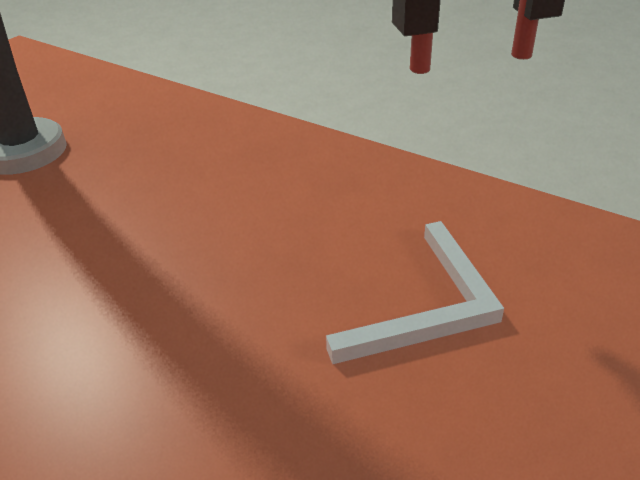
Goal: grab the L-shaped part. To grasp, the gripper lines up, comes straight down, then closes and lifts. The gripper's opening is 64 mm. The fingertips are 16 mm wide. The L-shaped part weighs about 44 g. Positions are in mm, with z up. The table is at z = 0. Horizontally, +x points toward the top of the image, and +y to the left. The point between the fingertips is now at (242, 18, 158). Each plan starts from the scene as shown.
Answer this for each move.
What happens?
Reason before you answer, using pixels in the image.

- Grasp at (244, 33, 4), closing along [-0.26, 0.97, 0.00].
Open fingertips: (398, 236) and (466, 222)
Their height above the table: 4 mm
Way in: clear.
The fingers overlap it by 11 mm from their tips.
They meet a corner or a slope.
That's too steep for friction to hold.
Answer: It slips out as the fingers close.

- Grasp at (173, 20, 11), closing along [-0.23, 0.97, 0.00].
Open fingertips: (424, 284) and (501, 269)
Their height above the table: 11 mm
Way in: clear.
The fingers overlap it by 4 mm from their tips.
Width at the pads: 14 mm
Once gripped, the pads press on it head-on.
Weight: about 44 g
Center of mass: (434, 299), 36 mm horizontally from the middle of where it's gripped
The pads can hold that.
Answer: It's held firmly, and lifts cleanly.
